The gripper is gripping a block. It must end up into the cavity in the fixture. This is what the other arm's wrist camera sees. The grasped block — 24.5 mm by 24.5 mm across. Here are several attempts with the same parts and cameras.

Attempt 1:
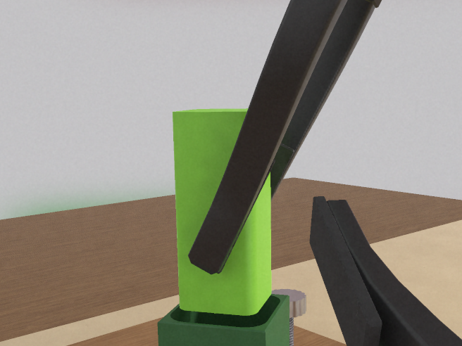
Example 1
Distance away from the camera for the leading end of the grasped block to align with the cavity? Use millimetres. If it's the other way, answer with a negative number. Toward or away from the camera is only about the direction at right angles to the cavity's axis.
0

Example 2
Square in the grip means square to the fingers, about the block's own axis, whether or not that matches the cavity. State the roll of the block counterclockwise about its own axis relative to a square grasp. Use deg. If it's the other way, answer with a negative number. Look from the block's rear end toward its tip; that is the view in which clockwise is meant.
0

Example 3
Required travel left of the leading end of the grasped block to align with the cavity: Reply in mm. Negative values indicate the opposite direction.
0

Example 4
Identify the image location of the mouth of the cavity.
(226, 307)

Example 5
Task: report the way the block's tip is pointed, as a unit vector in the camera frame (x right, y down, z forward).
[0.02, 0.98, 0.18]

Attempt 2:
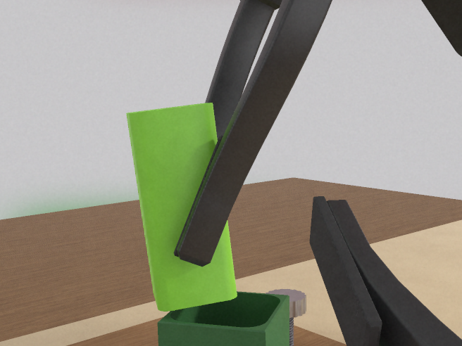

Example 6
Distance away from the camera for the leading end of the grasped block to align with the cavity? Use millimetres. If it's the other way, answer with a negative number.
-3

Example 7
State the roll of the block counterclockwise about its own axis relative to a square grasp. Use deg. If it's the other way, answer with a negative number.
-3

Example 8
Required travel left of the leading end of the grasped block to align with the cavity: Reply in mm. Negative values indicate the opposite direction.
-10

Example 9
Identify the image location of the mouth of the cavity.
(226, 307)

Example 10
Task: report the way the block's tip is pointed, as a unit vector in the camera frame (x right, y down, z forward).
[0.12, 0.98, 0.18]

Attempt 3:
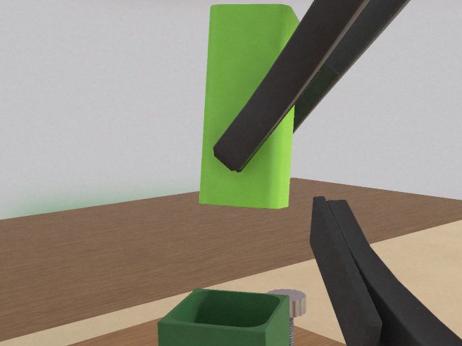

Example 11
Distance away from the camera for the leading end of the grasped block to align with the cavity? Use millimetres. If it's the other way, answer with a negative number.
-5

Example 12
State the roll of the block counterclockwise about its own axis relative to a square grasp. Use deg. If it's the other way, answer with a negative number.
5

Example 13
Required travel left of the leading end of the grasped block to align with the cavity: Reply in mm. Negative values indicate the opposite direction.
6

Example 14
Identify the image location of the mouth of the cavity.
(226, 307)

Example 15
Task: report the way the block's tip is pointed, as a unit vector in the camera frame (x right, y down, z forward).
[-0.06, 1.00, 0.05]

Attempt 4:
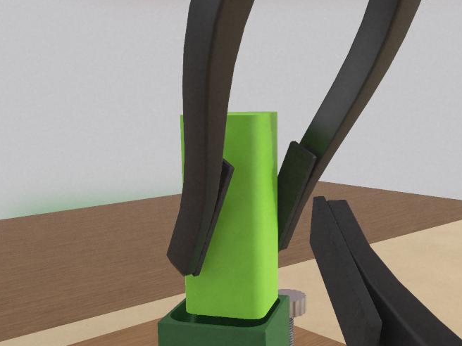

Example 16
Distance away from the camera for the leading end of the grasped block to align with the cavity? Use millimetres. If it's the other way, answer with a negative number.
1

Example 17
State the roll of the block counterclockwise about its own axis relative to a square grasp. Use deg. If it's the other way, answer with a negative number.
31

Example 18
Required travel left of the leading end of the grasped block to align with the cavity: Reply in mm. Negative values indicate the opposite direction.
2

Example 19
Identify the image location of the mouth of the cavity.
(226, 307)

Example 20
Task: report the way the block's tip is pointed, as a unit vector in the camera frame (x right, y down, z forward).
[0.02, 0.98, 0.18]

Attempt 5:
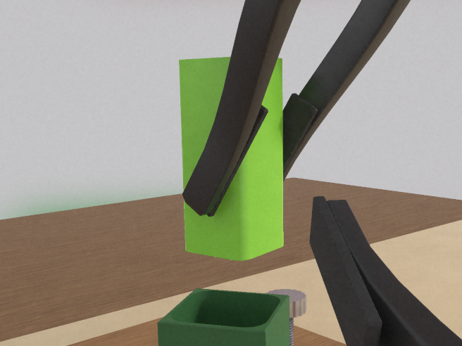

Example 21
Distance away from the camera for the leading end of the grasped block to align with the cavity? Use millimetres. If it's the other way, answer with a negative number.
-7

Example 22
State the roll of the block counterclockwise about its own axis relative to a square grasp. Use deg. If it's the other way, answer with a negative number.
0

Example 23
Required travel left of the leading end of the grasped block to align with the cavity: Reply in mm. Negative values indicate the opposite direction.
3

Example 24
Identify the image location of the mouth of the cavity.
(226, 307)

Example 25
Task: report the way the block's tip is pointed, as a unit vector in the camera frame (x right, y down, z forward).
[0.02, 0.98, 0.18]

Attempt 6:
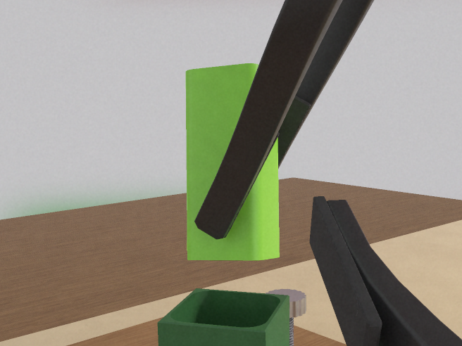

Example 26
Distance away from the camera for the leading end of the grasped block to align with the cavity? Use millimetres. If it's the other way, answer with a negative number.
-6

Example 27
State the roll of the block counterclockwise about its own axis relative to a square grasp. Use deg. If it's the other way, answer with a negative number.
2

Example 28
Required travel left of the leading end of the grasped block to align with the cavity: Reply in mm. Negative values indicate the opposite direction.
3

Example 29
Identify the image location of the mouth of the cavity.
(226, 307)

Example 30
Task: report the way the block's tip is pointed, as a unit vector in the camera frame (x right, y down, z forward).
[0.01, 1.00, -0.04]

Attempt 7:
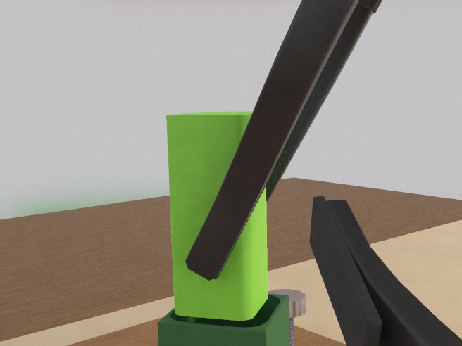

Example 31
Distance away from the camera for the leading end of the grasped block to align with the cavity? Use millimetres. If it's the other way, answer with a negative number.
2

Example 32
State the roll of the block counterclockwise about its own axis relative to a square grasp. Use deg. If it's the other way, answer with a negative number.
-3

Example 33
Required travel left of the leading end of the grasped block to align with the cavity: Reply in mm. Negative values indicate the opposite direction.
-1

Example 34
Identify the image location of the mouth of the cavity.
(226, 307)

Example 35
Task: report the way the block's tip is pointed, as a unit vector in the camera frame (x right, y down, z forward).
[0.02, 0.98, 0.18]

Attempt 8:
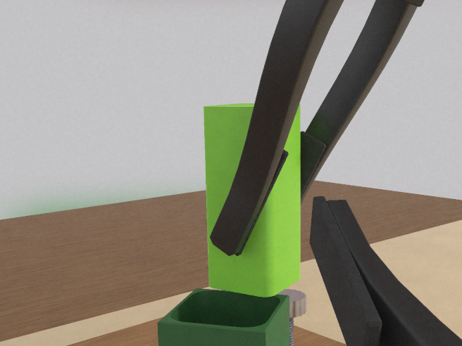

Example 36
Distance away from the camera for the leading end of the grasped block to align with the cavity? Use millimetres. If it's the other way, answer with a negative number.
-15

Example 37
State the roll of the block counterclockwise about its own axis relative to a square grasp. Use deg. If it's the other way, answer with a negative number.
0

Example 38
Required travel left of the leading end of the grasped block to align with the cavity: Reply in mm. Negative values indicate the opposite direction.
9

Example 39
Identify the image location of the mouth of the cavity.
(226, 307)

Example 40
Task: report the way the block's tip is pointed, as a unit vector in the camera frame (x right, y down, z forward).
[0.02, 0.98, 0.20]
